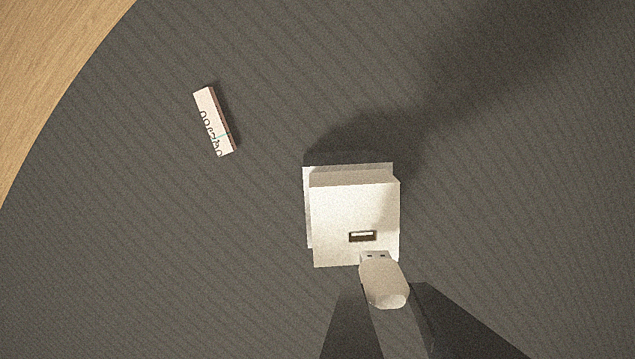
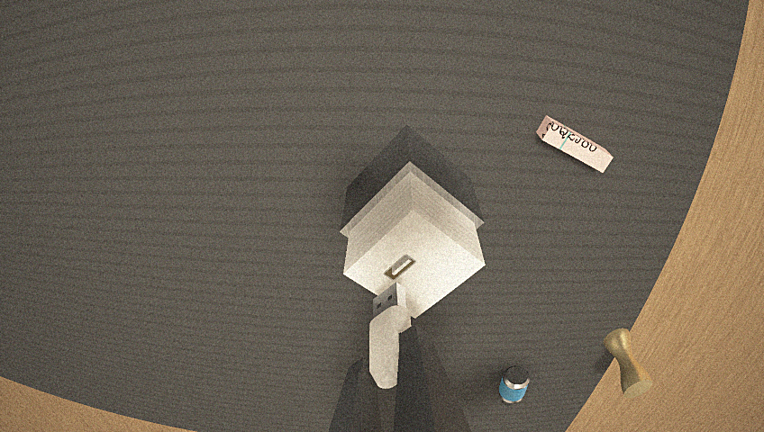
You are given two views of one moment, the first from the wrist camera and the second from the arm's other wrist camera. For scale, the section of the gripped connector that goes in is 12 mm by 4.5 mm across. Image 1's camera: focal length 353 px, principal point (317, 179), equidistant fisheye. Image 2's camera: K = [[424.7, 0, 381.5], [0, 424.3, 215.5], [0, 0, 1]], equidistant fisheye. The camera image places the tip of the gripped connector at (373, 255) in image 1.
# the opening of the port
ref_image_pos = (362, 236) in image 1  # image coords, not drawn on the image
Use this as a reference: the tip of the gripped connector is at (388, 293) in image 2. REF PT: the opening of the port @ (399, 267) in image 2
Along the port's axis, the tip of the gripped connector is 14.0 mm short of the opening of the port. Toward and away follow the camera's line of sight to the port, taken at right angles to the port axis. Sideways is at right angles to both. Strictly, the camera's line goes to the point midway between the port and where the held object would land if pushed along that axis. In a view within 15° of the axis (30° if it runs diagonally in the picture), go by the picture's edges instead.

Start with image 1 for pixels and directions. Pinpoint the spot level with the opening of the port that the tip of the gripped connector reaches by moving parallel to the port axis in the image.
(368, 241)
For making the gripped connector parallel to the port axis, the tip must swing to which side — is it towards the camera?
Yes
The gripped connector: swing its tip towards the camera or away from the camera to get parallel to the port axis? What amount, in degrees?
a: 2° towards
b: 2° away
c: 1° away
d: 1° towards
a
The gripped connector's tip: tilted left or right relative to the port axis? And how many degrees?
0°
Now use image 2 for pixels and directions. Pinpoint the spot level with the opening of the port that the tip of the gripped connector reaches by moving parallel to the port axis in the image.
(389, 268)
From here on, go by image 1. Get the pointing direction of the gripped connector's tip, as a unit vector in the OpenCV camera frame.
[0.00, -0.21, 0.98]
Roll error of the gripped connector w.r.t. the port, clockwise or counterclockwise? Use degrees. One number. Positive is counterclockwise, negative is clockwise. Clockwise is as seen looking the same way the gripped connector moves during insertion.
-3
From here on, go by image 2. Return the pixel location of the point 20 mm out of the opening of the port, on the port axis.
(400, 305)
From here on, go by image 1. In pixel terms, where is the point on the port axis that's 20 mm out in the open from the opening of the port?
(369, 255)
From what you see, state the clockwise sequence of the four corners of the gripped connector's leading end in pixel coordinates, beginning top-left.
(359, 250), (388, 249), (387, 259), (359, 260)
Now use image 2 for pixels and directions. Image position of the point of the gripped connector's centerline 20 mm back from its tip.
(390, 336)
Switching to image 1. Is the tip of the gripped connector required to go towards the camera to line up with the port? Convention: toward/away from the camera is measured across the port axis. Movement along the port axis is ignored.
Yes
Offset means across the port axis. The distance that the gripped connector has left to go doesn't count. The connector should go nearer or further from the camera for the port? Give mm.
Nearer, 3.6 mm.
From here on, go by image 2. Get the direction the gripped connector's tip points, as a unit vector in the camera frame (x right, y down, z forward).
[-0.01, -0.56, 0.83]
